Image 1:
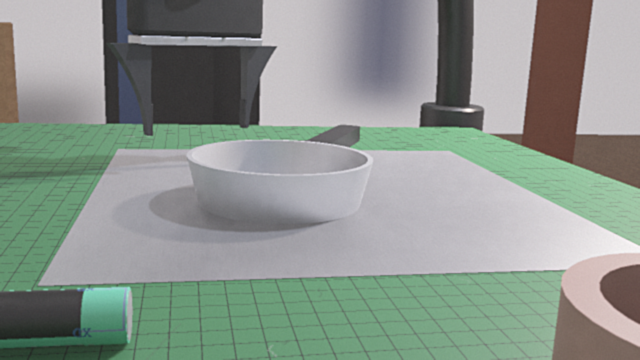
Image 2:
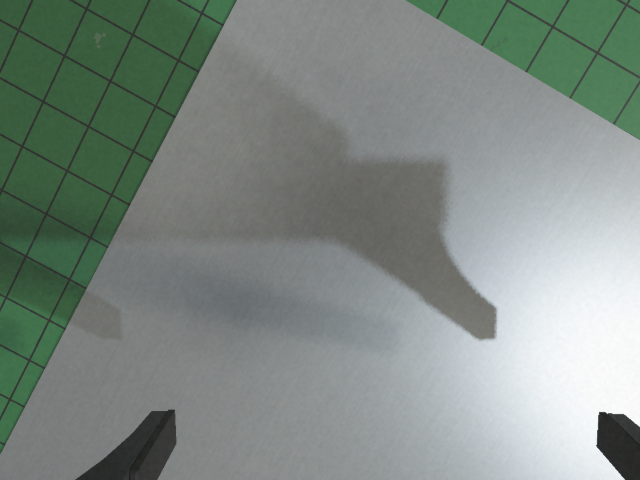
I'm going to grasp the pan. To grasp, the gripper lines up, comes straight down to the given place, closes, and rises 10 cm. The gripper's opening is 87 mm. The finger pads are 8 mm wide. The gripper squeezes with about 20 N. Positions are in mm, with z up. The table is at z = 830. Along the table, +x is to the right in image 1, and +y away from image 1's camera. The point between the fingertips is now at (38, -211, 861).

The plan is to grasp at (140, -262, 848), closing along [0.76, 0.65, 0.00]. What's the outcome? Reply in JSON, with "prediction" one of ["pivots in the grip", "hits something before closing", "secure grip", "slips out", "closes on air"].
{"prediction": "pivots in the grip"}
